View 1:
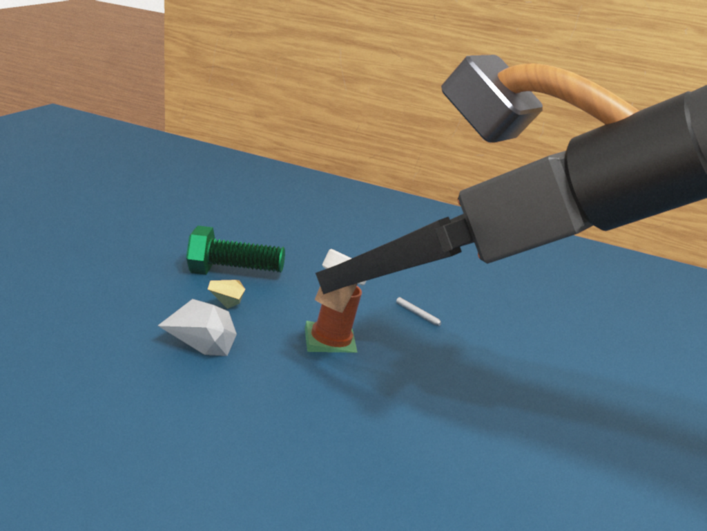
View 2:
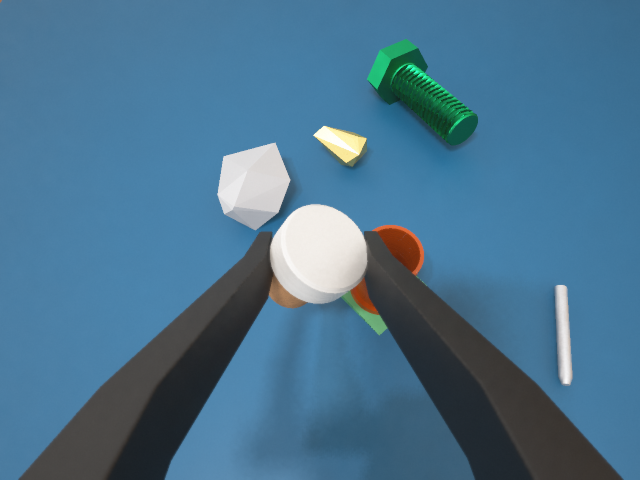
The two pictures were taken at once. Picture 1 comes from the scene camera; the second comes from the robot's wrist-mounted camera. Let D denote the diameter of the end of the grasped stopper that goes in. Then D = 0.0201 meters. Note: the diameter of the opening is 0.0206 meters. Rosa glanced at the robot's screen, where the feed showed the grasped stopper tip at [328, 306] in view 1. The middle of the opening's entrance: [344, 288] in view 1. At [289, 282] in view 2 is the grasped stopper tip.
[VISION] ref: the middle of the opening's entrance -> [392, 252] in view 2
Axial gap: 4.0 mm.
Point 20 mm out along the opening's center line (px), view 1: [351, 260]
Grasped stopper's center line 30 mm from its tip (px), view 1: [349, 260]
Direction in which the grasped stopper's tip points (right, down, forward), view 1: [-0.43, 0.90, 0.01]
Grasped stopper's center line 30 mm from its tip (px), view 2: [325, 247]
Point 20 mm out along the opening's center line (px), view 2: [402, 227]
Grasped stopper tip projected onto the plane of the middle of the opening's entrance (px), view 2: [290, 286]
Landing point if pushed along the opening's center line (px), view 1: [327, 311]

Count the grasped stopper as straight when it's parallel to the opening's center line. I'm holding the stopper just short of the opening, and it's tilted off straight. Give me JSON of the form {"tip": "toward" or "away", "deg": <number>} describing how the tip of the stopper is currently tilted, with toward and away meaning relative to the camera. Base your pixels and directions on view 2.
{"tip": "toward", "deg": 5}

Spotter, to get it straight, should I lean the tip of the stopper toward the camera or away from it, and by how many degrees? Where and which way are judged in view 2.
Away from the camera, 5°

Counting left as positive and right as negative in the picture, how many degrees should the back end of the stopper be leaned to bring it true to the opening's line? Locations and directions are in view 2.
24°

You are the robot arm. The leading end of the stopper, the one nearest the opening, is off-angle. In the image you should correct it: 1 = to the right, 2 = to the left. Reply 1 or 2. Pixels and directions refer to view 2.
1

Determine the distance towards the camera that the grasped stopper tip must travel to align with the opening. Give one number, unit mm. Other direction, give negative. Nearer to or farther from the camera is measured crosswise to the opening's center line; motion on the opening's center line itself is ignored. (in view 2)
-18.8

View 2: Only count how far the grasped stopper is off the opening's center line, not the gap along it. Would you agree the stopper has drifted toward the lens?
Yes
